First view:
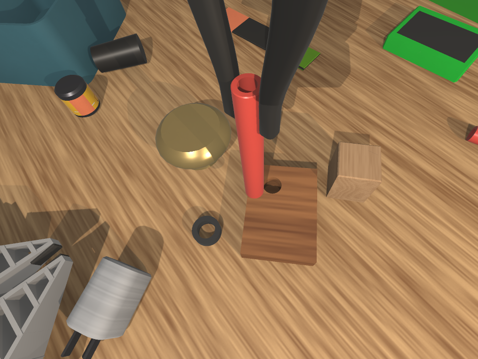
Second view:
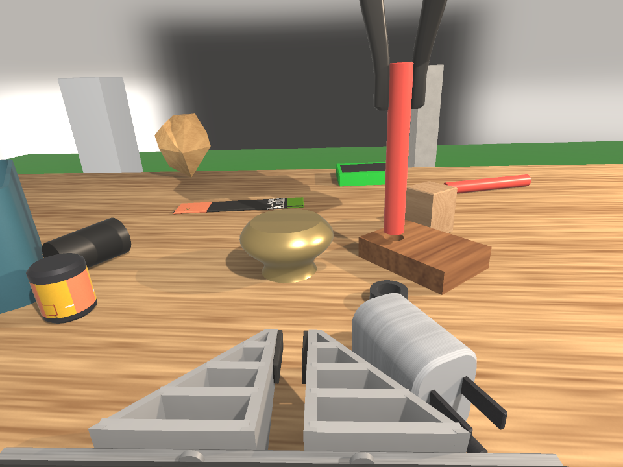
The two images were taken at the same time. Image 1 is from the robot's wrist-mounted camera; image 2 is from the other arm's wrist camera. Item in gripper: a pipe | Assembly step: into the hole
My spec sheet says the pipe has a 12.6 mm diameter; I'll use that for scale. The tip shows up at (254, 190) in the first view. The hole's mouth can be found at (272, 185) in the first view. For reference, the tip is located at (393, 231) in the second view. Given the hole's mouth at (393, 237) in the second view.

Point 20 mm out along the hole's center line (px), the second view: (395, 208)
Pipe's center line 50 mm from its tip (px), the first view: (251, 151)
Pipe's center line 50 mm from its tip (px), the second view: (397, 150)
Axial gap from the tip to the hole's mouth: 10 mm
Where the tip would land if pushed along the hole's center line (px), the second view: (393, 246)
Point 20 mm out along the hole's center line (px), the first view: (273, 172)
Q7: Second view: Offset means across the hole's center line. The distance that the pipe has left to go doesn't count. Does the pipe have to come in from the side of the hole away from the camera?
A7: No
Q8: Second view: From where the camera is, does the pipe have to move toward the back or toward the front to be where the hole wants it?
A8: back
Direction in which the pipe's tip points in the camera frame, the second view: [0.04, 0.92, 0.38]
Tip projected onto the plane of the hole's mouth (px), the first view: (254, 195)
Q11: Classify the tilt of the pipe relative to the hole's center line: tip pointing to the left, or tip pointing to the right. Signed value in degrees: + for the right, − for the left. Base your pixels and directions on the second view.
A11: 0
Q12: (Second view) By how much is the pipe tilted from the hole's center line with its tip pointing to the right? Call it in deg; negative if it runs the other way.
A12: 0
